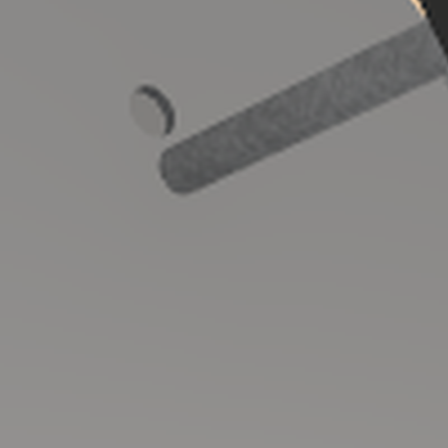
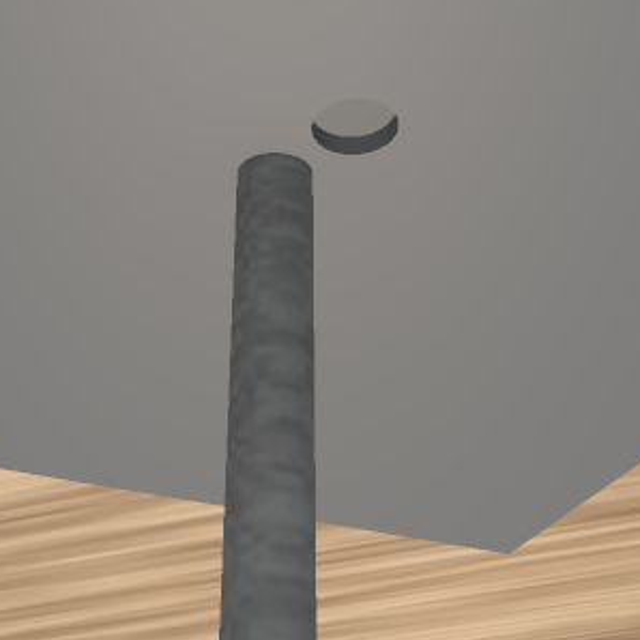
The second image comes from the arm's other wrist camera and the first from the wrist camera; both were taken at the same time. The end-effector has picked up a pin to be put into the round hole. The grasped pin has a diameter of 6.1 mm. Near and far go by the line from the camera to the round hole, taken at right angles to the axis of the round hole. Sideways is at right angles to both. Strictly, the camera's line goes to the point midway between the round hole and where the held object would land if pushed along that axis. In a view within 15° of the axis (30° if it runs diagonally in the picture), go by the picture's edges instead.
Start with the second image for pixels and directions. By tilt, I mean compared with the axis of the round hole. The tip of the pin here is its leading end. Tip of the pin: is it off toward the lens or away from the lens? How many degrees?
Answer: Toward the lens, 5°
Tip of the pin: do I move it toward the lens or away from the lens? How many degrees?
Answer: Away from the lens, 5°
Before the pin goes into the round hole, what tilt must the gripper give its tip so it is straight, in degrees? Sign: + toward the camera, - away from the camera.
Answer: -5°
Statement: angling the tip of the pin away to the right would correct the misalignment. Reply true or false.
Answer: false
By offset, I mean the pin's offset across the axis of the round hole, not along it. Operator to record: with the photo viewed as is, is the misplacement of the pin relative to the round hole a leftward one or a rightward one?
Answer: Leftward
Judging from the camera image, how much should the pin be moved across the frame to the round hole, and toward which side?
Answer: 6.5 mm toward the right
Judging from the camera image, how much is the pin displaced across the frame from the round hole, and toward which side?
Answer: 6.5 mm toward the left
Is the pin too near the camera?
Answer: No
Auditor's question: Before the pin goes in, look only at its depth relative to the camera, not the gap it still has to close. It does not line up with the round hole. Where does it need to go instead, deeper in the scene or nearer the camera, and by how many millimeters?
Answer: Nearer the camera, 4.8 mm
